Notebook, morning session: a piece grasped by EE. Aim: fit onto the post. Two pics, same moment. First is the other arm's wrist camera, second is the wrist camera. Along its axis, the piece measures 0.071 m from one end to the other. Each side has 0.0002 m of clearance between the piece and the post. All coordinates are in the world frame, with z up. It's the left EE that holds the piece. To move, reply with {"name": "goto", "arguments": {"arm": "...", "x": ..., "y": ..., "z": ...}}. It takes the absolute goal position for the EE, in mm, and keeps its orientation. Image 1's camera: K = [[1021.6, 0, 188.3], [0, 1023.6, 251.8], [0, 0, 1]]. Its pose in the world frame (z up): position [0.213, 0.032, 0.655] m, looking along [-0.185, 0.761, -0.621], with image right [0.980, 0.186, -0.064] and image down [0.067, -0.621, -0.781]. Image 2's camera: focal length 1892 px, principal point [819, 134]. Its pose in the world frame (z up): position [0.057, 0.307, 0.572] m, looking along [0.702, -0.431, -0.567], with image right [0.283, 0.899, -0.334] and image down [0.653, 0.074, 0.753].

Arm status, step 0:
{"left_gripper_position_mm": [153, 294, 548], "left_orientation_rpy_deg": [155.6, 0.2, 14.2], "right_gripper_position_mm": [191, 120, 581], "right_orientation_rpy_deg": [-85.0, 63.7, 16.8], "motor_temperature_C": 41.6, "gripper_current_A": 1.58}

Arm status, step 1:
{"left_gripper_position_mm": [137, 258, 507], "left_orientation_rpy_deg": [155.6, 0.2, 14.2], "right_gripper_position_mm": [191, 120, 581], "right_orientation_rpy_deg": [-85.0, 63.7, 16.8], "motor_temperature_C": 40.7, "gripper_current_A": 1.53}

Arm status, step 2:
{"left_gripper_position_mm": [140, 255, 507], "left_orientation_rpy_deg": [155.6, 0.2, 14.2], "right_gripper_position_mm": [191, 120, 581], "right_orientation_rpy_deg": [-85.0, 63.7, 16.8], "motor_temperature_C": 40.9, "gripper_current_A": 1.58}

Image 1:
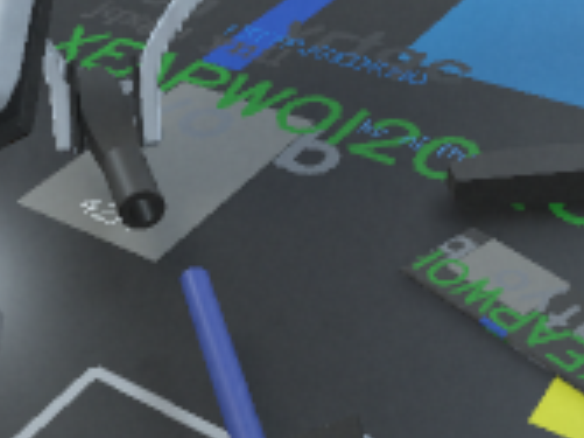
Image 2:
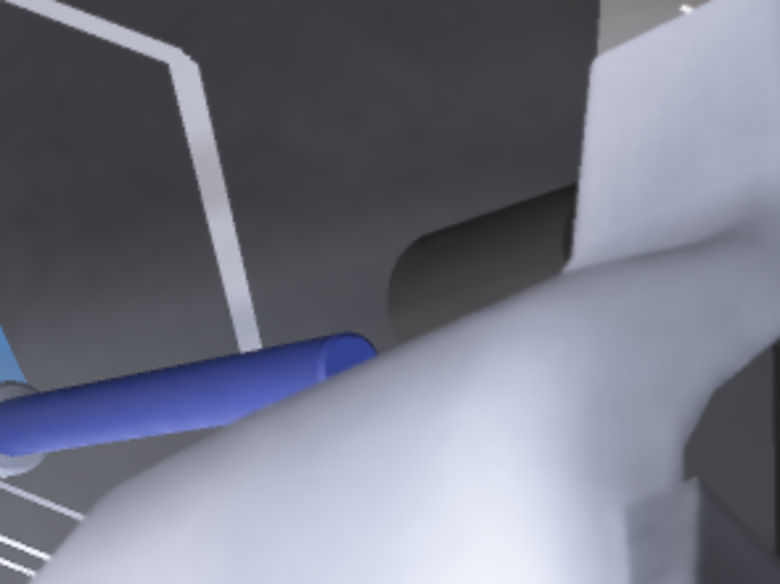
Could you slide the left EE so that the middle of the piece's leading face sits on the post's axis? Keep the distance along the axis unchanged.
{"name": "goto", "arguments": {"arm": "left", "x": 147, "y": 258, "z": 505}}
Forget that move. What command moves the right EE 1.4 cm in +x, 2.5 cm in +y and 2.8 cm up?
{"name": "goto", "arguments": {"arm": "right", "x": 205, "y": 145, "z": 609}}
